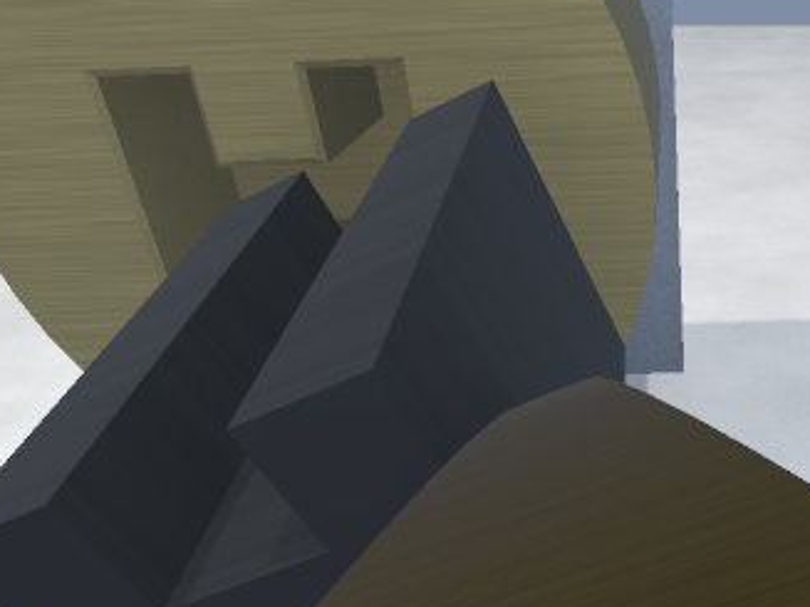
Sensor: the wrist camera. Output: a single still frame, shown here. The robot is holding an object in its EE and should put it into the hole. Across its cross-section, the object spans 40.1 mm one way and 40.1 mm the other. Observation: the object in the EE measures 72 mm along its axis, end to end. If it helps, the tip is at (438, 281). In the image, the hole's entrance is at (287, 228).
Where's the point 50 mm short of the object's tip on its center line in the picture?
(363, 490)
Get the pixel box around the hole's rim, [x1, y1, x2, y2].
[105, 68, 446, 362]
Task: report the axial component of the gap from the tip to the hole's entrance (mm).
7.2 mm
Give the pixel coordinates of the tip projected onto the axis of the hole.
(270, 244)
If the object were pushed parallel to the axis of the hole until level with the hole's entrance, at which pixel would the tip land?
(448, 264)
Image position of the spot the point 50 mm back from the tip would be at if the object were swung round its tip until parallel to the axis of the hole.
(338, 458)
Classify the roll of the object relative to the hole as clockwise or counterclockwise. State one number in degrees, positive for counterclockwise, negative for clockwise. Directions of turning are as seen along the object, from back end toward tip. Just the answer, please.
+20
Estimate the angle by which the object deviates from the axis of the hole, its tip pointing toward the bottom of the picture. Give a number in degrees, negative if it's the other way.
-4
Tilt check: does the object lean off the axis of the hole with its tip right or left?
left
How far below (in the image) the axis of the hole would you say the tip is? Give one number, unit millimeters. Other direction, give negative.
+5.2
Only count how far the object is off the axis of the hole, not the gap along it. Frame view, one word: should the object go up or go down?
up
